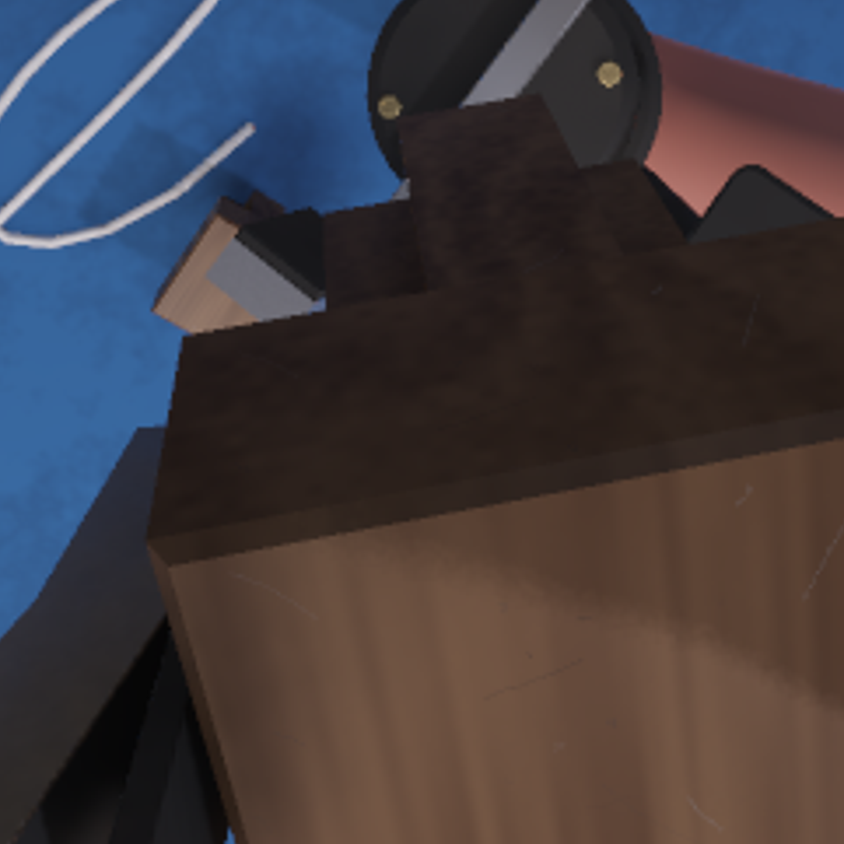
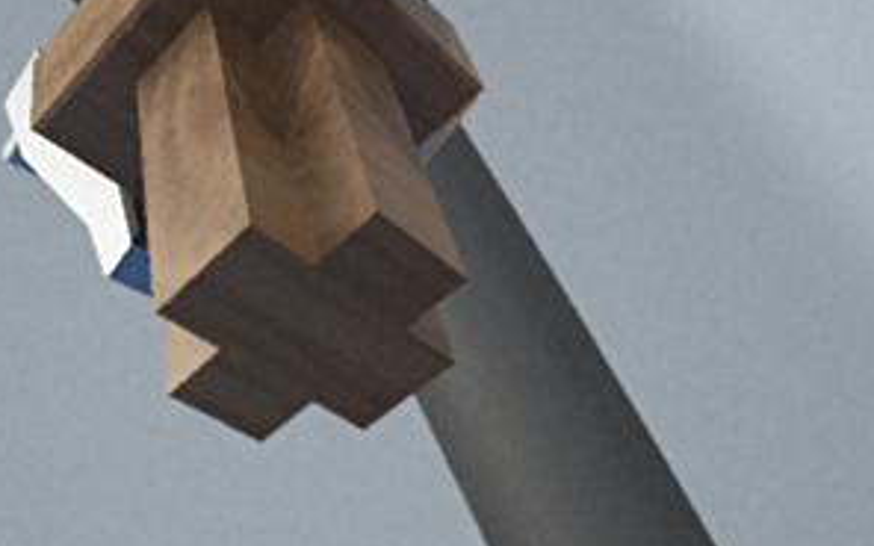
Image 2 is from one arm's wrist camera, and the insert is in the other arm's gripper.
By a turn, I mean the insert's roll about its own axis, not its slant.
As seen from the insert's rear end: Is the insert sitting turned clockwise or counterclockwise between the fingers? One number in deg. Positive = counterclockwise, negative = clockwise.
6
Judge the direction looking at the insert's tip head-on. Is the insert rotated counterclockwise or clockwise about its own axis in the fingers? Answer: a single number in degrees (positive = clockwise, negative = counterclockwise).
6
